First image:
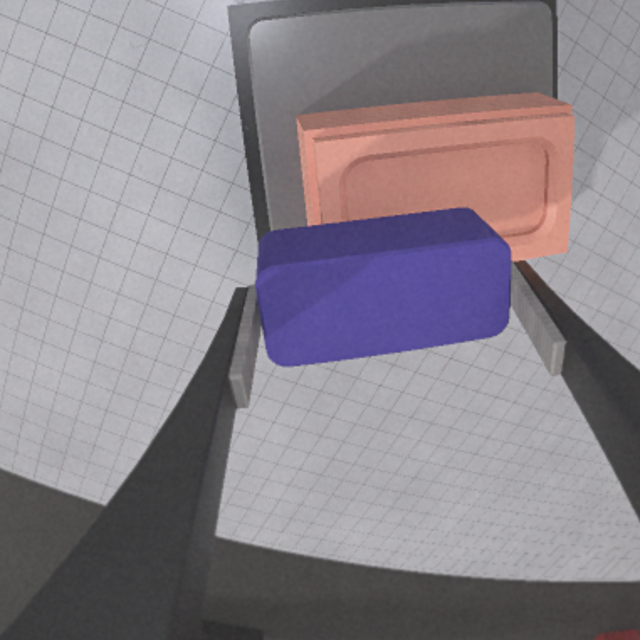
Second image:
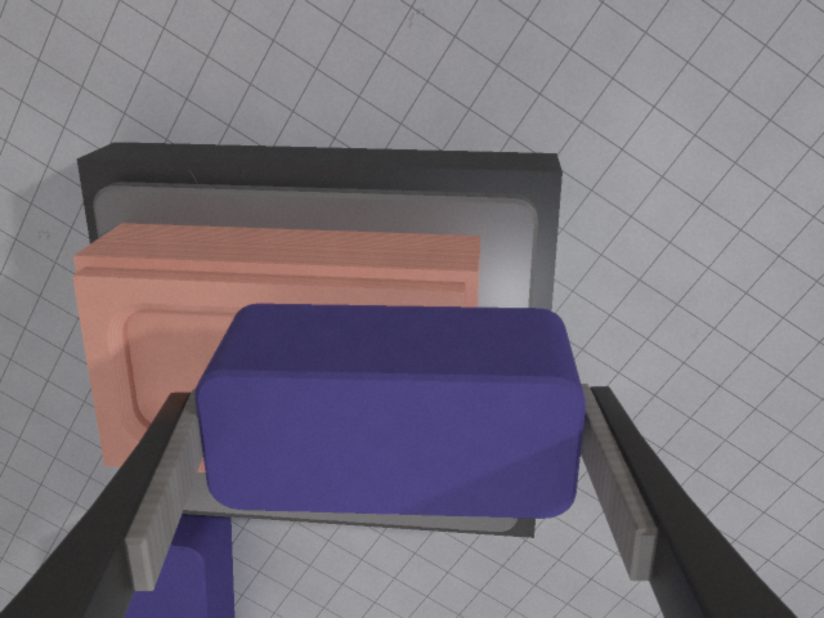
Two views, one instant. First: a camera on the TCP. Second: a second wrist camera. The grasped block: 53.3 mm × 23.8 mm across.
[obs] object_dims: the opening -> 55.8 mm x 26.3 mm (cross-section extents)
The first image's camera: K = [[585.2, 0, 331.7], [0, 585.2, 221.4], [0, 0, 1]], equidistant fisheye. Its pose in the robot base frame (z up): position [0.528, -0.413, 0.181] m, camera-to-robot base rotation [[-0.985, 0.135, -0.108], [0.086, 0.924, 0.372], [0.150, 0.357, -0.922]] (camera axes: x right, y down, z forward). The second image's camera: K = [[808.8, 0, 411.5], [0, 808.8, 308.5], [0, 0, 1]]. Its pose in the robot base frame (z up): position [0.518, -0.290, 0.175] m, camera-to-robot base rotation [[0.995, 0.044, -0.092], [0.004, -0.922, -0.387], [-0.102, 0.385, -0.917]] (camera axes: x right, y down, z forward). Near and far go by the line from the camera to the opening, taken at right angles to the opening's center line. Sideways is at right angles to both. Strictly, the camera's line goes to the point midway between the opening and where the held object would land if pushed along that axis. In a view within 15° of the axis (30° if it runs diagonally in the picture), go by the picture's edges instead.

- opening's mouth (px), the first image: (456, 202)
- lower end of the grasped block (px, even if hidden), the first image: (373, 264)
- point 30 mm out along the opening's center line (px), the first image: (504, 249)
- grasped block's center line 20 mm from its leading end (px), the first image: (388, 301)
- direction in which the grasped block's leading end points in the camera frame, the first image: [-0.09, -0.32, 0.94]
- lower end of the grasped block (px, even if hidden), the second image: (398, 369)
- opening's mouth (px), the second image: (271, 385)
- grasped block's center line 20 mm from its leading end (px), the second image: (389, 439)
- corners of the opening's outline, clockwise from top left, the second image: (113, 312), (425, 326), (423, 456), (132, 438)
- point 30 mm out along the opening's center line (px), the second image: (218, 481)
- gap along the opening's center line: 9.1 mm
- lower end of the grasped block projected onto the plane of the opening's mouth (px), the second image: (404, 345)
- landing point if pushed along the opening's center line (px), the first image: (365, 249)
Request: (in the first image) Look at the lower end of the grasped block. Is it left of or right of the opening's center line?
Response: left
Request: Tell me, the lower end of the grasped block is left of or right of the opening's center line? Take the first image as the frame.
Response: left
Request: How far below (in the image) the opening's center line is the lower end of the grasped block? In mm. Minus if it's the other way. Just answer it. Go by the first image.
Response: 11.4
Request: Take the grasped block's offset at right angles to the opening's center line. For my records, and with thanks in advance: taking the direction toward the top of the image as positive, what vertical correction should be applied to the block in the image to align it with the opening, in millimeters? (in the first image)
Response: +11.4 mm
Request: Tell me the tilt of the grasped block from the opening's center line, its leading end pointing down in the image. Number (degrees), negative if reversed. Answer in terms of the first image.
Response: 3
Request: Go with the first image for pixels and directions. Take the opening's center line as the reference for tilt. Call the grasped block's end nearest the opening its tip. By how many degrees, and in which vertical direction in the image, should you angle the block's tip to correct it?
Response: 3° up
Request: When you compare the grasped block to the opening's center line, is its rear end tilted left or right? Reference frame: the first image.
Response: left
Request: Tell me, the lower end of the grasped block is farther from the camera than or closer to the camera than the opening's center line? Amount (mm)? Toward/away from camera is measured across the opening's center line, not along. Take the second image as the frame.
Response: closer, 17.7 mm
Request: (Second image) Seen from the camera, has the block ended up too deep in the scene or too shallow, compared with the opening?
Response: Too shallow
